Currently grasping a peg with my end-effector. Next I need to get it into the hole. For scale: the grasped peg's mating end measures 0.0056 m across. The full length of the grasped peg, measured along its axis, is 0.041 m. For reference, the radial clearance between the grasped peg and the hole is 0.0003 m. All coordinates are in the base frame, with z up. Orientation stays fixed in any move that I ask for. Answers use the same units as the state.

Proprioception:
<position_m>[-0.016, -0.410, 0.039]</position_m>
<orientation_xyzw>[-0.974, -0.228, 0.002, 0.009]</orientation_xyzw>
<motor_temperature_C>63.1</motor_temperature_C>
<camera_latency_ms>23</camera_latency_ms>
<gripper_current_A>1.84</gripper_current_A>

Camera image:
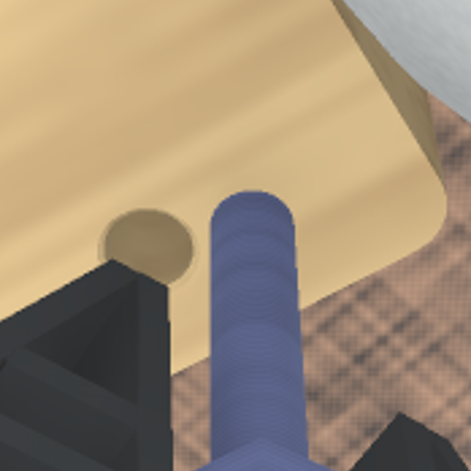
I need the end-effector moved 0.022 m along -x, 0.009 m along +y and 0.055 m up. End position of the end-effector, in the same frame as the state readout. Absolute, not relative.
[-0.038, -0.401, 0.094]
